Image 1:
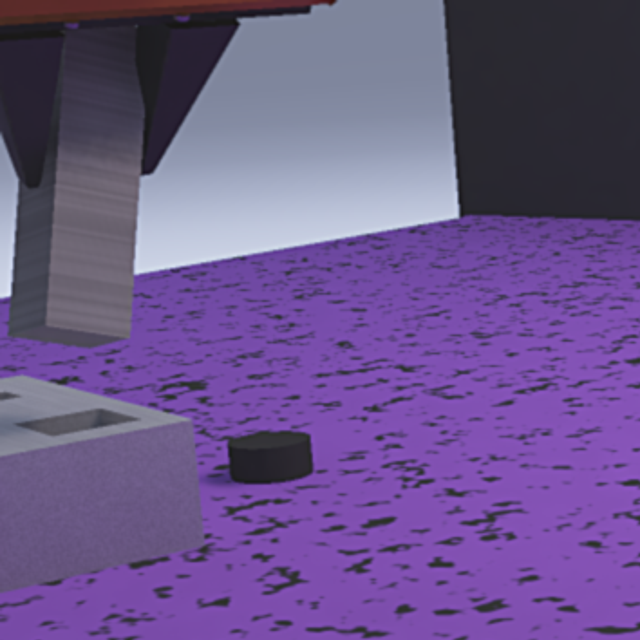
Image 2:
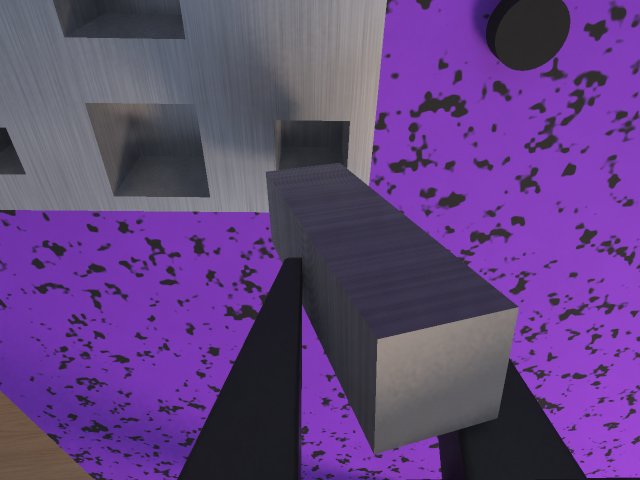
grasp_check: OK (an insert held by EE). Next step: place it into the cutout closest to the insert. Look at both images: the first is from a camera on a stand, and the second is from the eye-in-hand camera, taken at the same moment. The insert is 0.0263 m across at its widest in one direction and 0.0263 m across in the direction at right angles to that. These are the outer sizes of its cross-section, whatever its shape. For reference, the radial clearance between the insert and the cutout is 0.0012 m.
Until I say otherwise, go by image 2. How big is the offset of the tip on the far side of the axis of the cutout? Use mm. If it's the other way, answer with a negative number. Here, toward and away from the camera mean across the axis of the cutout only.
5.2
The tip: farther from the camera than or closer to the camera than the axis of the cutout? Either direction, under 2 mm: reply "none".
Farther
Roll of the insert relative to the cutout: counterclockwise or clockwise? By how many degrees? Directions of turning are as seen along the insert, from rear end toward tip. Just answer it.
Counterclockwise, 1 deg
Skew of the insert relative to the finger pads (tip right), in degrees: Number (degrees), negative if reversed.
-16
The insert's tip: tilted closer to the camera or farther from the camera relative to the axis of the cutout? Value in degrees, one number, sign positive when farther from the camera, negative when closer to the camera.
13
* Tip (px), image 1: [68, 337]
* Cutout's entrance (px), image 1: [77, 421]
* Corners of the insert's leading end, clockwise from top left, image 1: [7, 336], [45, 325], [130, 338], [89, 348]
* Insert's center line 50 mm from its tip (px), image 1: [79, 171]
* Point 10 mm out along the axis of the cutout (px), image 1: [73, 388]
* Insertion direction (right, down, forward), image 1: [0.06, 0.98, 0.21]
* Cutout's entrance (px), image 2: [311, 155]
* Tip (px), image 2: [305, 202]
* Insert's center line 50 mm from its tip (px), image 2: [355, 268]
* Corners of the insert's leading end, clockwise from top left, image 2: [265, 171], [339, 162], [340, 230], [271, 241]
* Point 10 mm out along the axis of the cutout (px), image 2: [311, 167]
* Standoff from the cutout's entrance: 26.3 mm
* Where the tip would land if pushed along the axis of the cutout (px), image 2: [306, 166]
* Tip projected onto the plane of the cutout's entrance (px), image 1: [78, 425]
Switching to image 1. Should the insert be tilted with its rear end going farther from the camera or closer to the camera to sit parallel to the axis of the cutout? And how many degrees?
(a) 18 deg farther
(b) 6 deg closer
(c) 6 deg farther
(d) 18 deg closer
d
